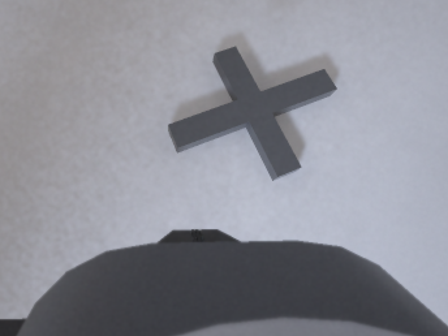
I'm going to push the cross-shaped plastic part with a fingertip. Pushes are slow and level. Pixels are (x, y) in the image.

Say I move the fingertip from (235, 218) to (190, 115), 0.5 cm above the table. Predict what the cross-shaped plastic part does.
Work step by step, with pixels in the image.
In the image, it goes mostly up.
The center of mass is at (253, 109).
The push's line passes left of the center of mass.
Pushing up, left of the center of mass, turns it clockwise.
Answer: It slides, and turns clockwise by about 20° (seen from above).
